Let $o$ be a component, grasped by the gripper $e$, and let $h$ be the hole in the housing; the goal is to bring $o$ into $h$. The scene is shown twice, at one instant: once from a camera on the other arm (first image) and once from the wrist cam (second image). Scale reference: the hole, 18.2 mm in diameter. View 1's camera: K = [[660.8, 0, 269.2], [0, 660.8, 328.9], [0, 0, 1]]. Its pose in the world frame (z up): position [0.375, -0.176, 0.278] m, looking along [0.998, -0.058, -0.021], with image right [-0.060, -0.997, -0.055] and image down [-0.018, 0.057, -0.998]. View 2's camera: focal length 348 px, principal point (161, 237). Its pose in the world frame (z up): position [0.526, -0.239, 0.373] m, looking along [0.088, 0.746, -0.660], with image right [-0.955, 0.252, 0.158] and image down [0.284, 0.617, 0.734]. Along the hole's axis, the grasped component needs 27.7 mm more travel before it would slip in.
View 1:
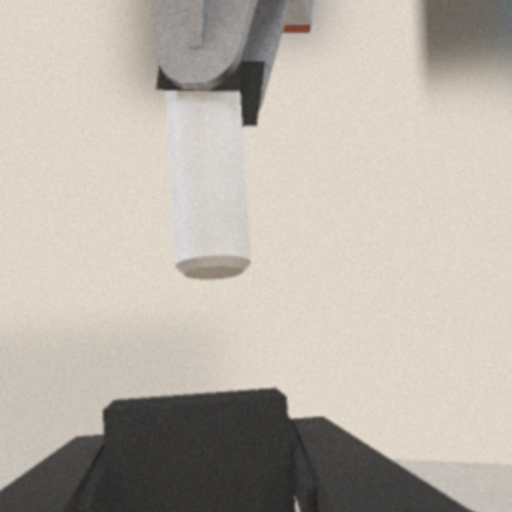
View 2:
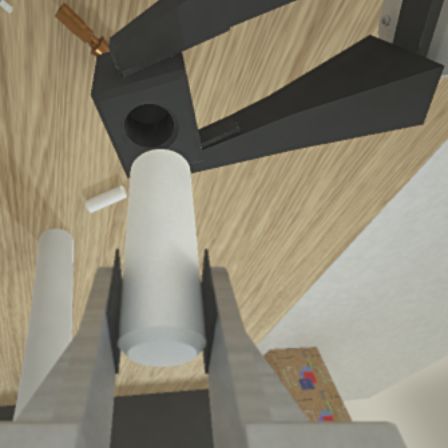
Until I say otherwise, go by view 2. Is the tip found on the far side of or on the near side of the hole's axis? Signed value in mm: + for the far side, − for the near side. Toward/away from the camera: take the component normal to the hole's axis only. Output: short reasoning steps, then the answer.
View 2: tip at (160, 169), hole at (149, 129)
View 1: tip at (213, 273), hole at (208, 393)
Let g be the gap along the axis, d the offset away from view 2's camera, and s the offset to the right in view 2
s ≈ 3.0 mm
In view 2 it looks 11.8 mm out along the axis: 0.55 g + 0.84 d - 0.02 s = 11.8
In view 1 it looks 27.8 mm out along the axis: 1.0 g + 0.01 s = 27.8
Solving: g = 27.8 mm, d = -4.1 mm
So: -4.1
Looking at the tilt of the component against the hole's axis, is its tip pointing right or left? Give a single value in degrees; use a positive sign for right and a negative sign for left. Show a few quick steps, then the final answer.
Tip at (160, 169)
50 mm back along its center line: (161, 321)
If it were straight, that would be at (170, 321)
The difference has a component of 8.5 px left
At about 4.69 px/mm, that's 8.5 / 4.69 = 1.8 mm
Its rear end leans asin(1.8 / 50) = 2° that way, so its tip points right
So: 2
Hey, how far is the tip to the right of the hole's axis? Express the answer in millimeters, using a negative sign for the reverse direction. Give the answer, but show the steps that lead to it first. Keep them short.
Tip at (160, 169), hole at (149, 129)
Gap along the axis ≈ 27.7 mm
Pushed straight in, it lands at (157, 119)
Its miss has a component of 8.3 px right
Scale that way ≈ 2.78 px/mm
Offset = 8.3 / 2.78 = 3.0 mm
So: 3.0
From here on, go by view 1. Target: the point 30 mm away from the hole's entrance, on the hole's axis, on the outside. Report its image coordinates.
(200, 267)
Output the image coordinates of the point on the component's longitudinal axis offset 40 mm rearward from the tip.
(204, 111)
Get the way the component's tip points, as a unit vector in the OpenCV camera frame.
[0.07, 0.99, -0.13]
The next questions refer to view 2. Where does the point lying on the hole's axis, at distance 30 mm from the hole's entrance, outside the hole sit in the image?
(151, 185)
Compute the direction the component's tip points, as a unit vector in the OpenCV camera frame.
[-0.01, -0.77, 0.63]
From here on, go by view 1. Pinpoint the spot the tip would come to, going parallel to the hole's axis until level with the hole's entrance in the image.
(221, 391)
